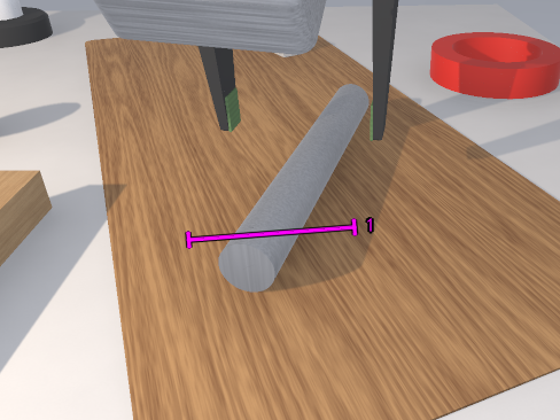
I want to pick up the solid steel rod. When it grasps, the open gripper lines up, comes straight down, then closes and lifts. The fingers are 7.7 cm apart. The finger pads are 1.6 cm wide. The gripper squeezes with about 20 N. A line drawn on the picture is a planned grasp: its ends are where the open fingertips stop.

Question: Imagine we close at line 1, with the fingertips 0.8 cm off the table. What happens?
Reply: It swings in the fingers, since they grip too far from its center of mass.
